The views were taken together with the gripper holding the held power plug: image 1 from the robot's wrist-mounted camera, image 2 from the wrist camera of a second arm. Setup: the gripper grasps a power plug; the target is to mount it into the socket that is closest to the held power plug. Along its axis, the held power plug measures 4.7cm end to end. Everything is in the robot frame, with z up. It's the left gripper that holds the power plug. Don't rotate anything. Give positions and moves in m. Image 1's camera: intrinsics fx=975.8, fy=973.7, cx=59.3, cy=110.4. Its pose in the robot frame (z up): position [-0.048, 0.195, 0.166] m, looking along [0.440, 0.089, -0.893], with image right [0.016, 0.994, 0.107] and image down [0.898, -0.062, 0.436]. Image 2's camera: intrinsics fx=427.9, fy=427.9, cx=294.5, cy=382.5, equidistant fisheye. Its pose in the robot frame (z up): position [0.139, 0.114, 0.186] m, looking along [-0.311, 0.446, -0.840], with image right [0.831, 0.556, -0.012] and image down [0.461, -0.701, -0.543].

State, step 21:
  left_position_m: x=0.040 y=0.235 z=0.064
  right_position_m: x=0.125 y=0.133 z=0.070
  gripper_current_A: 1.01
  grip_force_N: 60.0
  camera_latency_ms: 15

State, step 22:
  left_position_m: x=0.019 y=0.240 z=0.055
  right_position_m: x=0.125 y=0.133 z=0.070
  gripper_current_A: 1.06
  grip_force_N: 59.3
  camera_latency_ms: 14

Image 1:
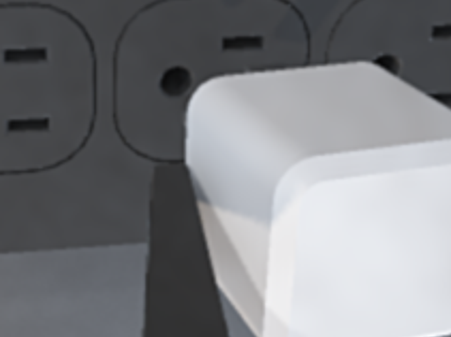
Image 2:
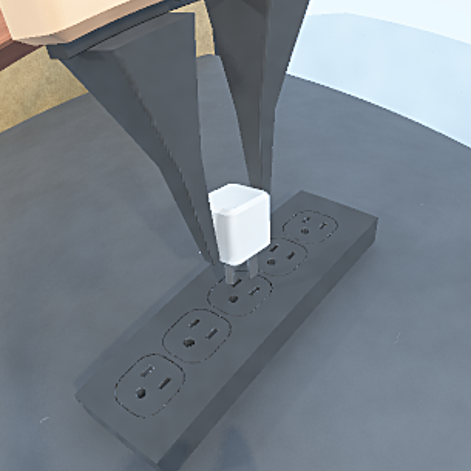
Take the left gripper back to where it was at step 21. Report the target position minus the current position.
x=0.021 y=-0.005 z=0.009
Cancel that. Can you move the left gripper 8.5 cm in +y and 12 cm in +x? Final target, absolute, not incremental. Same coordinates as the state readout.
x=0.139 y=0.325 z=0.055
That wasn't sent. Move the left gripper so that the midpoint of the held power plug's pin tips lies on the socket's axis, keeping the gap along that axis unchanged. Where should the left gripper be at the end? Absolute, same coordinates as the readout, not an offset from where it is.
x=0.019 y=0.240 z=0.055
